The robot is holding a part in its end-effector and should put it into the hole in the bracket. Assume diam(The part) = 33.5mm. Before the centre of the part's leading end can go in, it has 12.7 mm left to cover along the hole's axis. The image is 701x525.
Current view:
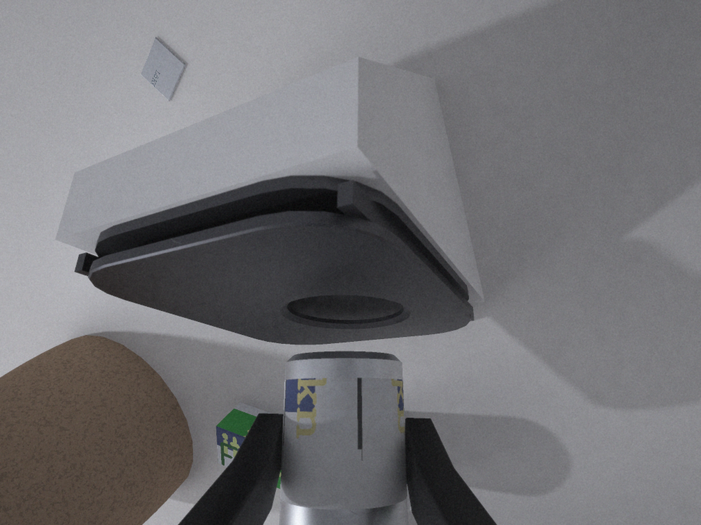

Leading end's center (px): [343, 356]
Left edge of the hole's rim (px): [287, 313]
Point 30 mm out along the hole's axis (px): [343, 419]
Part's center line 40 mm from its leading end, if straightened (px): [340, 513]
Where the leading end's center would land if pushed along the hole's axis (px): [344, 313]
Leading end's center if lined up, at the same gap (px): [344, 356]
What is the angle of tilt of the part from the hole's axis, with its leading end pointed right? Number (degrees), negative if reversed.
-1
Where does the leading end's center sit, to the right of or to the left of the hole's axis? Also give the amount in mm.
0 mm
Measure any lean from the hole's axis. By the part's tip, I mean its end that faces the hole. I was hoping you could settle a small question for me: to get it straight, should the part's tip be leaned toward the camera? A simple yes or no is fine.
No
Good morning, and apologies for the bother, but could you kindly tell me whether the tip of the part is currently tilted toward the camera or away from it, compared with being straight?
Toward
